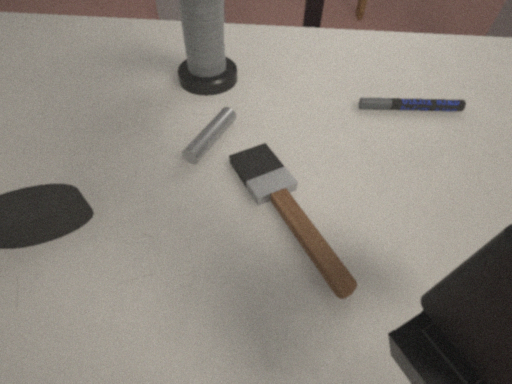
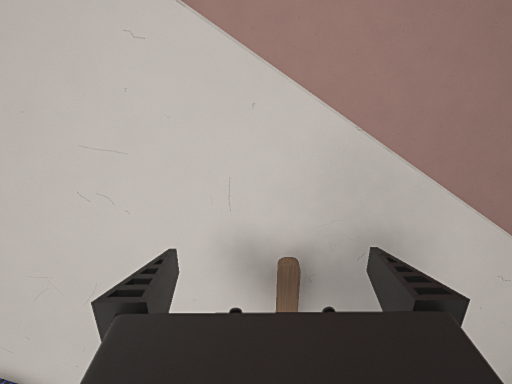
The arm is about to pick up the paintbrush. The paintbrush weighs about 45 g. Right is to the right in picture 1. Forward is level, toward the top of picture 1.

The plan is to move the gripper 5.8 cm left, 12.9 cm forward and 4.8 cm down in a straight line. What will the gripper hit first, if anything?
Nothing
